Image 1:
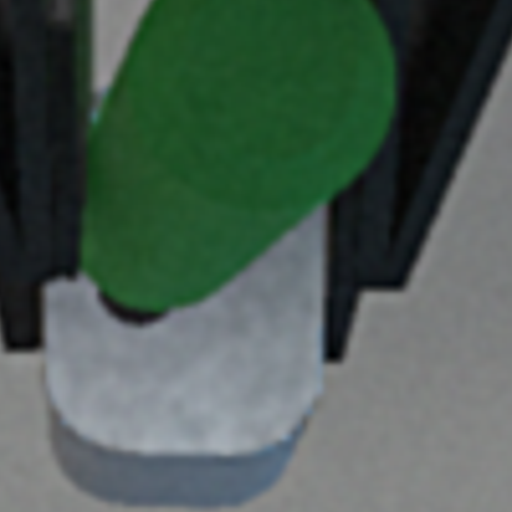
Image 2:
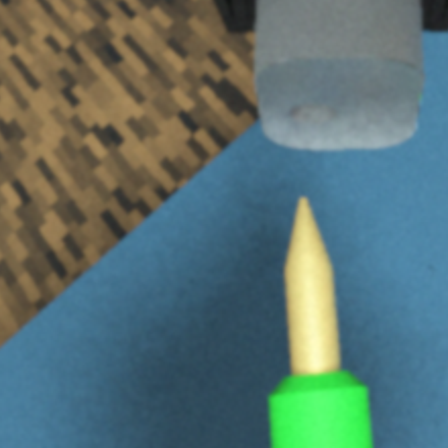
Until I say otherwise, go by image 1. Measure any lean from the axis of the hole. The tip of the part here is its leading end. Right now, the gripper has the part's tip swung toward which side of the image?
Left
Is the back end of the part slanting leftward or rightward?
It slants rightward.
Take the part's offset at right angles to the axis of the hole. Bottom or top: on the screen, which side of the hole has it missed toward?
bottom
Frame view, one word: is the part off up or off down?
down
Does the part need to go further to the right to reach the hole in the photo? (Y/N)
Y
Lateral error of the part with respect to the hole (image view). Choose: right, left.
Left
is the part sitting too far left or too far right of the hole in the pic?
too far left
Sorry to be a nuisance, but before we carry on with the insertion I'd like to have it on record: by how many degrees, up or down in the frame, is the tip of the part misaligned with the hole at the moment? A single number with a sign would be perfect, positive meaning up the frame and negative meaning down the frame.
+7.9°
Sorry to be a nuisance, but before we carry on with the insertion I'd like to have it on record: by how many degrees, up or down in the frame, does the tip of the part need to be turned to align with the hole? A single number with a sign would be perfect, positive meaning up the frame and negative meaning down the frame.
-7.9°
